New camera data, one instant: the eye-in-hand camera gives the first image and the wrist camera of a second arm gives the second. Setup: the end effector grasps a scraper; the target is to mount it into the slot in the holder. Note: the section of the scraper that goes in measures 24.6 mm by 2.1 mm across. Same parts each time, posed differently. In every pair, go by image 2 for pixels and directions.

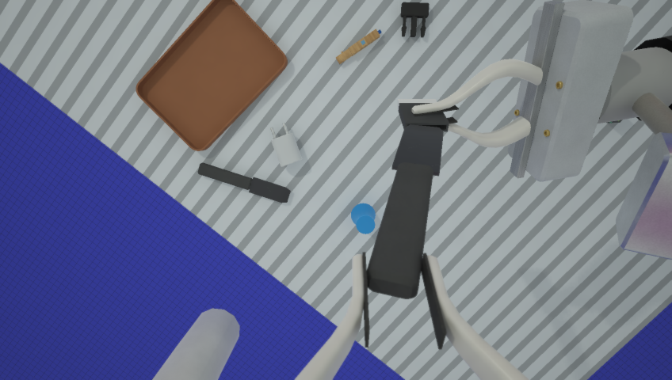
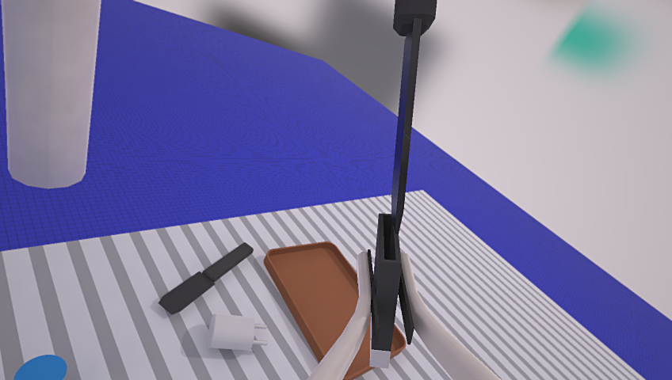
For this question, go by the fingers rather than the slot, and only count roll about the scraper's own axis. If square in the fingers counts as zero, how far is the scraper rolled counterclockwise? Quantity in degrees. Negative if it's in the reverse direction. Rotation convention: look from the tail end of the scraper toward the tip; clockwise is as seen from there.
0
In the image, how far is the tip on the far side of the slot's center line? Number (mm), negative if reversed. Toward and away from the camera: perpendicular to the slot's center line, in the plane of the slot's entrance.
2

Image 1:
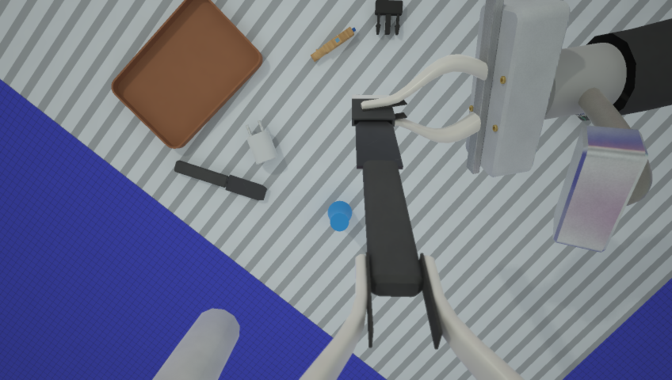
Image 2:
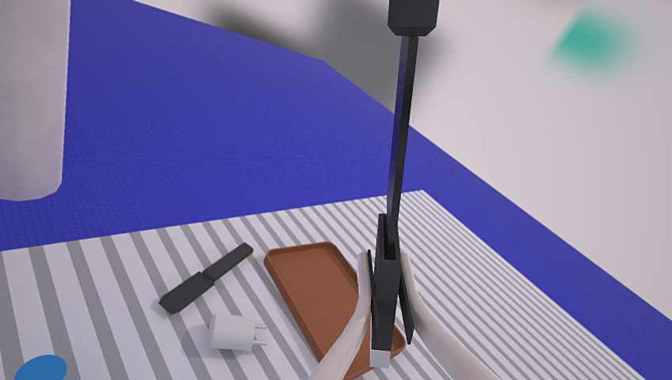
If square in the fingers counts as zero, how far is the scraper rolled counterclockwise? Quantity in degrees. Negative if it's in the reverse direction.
0
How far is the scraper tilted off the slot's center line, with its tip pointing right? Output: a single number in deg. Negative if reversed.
0
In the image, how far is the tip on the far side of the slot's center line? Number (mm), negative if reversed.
0

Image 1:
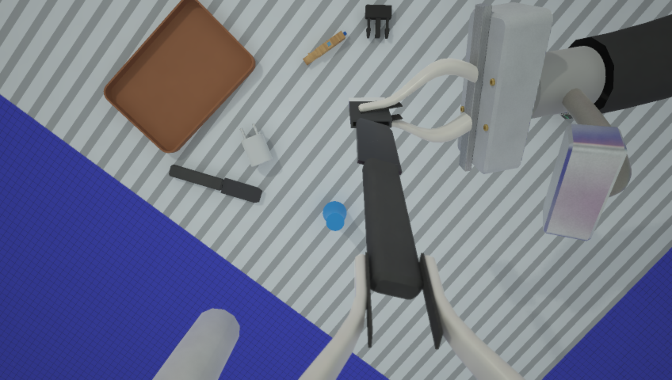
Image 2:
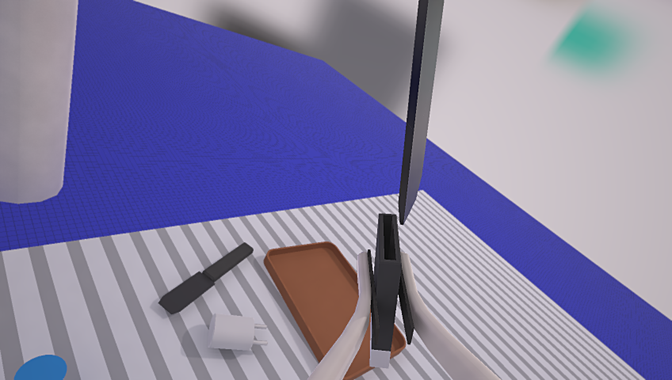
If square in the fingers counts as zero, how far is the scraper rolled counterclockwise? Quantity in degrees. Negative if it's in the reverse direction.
-17
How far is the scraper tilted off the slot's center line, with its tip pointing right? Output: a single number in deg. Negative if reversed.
0

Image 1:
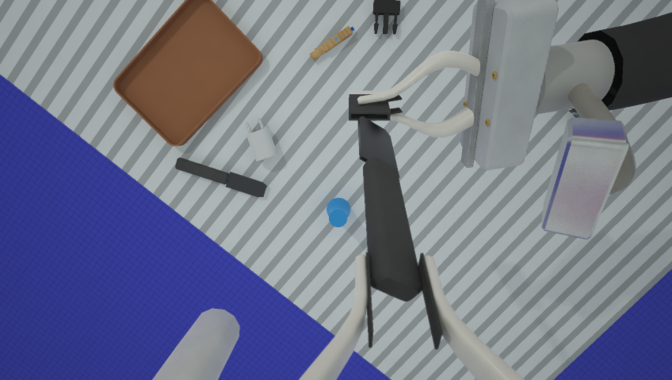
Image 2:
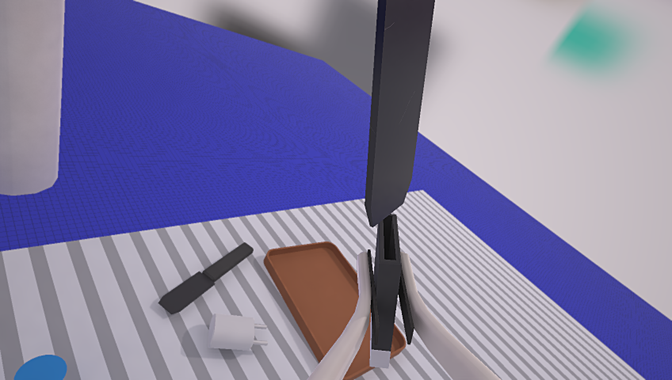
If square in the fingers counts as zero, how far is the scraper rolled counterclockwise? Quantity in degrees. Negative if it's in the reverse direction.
-32
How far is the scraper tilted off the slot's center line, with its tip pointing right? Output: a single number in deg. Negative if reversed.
0
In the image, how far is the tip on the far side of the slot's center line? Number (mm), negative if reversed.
-2
